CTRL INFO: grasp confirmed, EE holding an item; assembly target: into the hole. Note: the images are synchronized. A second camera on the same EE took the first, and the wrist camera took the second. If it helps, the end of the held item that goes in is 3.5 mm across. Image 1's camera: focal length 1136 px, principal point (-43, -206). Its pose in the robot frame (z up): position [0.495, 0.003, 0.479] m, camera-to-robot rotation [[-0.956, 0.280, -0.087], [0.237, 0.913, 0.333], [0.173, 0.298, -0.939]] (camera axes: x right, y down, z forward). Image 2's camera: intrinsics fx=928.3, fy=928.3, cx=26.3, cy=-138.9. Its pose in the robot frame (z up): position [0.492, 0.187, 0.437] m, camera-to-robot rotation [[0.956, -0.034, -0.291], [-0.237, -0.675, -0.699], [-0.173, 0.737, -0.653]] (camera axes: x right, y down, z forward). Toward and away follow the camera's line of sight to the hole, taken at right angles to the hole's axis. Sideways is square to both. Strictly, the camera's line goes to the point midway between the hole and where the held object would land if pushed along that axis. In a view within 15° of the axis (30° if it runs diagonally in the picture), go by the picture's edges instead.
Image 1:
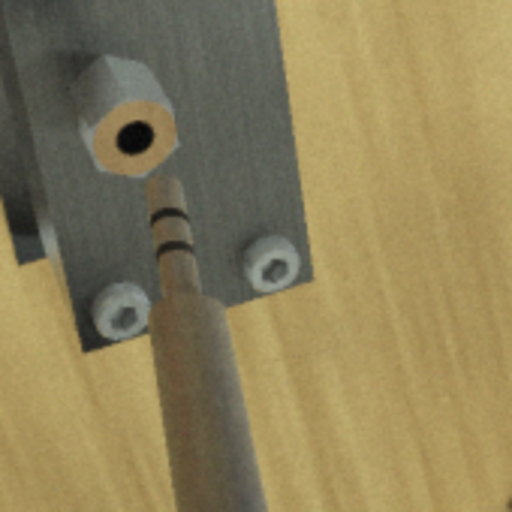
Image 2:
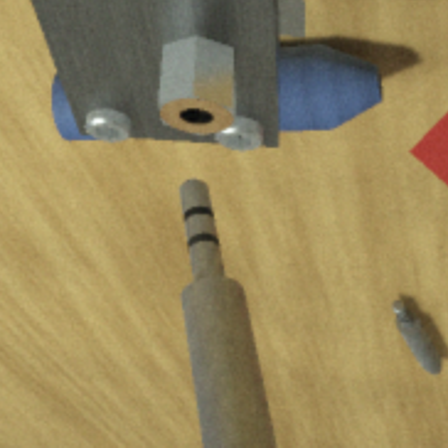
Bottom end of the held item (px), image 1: (162, 182)
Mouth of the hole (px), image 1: (134, 138)
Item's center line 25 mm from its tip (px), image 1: (209, 446)
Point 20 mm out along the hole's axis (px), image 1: (207, 270)
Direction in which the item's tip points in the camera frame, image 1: [0.00, -0.55, 0.84]
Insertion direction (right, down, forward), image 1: [-0.17, -0.30, 0.94]
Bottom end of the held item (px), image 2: (193, 185)
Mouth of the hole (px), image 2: (196, 116)
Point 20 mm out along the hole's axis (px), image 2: (186, 281)
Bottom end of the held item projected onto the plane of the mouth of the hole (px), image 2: (196, 119)
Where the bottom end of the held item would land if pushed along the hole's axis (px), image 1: (133, 131)
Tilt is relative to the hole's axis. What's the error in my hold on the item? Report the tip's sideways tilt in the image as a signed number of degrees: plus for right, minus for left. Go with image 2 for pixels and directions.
-11°
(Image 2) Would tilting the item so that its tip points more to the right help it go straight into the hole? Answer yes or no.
yes
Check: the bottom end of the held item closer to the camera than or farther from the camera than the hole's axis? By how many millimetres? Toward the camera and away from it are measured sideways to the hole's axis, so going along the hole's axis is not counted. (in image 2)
Farther, 1 mm
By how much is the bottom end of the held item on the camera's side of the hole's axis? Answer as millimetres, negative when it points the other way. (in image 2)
-1
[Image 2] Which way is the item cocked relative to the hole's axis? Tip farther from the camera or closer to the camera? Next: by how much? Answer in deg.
Farther, 15°
